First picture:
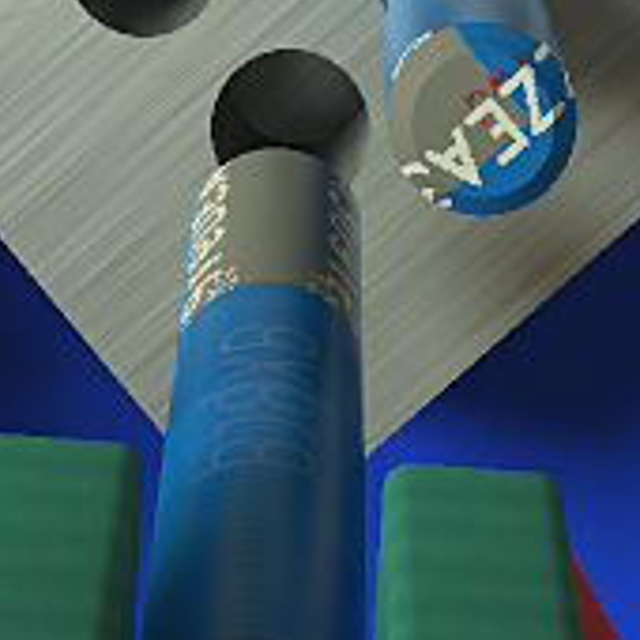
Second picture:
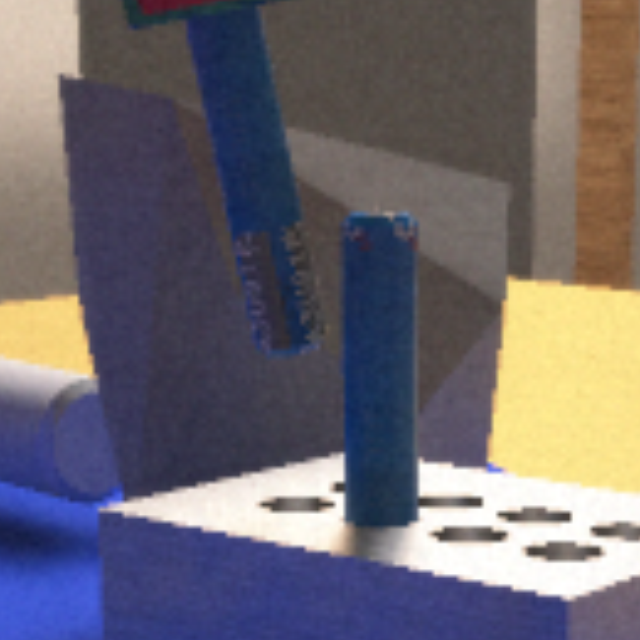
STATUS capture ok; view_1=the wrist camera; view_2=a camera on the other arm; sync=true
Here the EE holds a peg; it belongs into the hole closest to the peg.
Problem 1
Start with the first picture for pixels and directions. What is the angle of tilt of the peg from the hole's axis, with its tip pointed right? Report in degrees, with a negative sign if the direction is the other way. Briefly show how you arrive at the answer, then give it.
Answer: Tip at (277, 219)
30 mm back along its center line: (255, 603)
If it were straight, that would be at (245, 441)
The difference has a component of 9.6 px right
At about 27.46 px/mm, that's 9.6 / 27.46 = 0.3 mm
Its tail end leans asin(0.3 / 30) = 1° that way, so its tip points left
Answer: -1
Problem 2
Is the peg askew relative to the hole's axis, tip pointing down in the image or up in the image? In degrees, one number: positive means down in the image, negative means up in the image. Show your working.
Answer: Tip at (277, 219)
30 mm back along its center line: (255, 603)
If it were straight, that would be at (245, 441)
The difference has a component of 168.8 px down in the image
At about 28.28 px/mm, that's 168.8 / 28.28 = 6.0 mm
Its tail end leans asin(6.0 / 30) = 12° that way, so its tip points up in the image
Answer: -12
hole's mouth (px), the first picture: (290, 129)
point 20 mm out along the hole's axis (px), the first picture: (275, 231)
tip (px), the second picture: (293, 350)
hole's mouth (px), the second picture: (297, 504)
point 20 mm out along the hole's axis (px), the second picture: (295, 326)
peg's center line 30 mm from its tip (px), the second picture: (234, 73)
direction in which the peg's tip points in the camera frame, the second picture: [0.18, 0.92, 0.34]
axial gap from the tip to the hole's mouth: 17.3 mm
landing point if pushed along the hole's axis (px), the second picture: (296, 504)
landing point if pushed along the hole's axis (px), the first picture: (290, 132)
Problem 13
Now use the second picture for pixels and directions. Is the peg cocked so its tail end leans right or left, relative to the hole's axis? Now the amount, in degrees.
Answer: left, 11 deg
